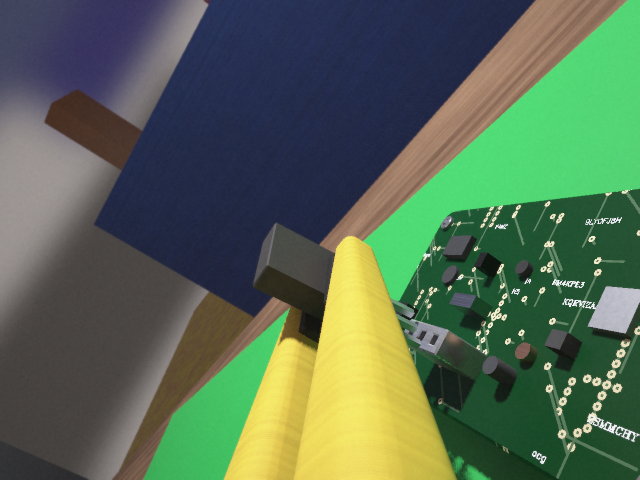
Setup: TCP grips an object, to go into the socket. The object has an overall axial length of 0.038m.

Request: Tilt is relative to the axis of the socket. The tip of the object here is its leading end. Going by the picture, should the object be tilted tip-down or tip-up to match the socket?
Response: tip-down
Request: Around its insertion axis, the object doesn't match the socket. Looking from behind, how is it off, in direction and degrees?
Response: Clockwise by 37°
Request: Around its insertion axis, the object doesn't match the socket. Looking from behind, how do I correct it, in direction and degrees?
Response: Counter-clockwise by 37°
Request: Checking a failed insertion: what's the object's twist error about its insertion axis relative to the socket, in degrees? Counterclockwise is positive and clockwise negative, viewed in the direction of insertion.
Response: -37°
